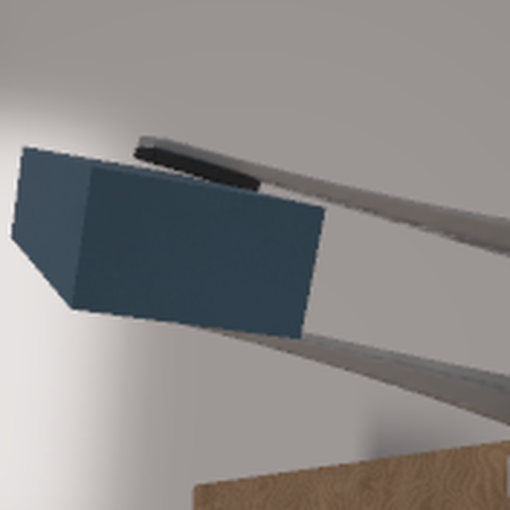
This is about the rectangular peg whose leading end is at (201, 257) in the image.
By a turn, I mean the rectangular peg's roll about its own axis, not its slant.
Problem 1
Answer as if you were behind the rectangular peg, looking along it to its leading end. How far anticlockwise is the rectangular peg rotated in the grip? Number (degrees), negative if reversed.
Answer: -6
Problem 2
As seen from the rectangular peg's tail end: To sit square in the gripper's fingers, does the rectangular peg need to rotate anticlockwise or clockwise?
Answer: anticlockwise
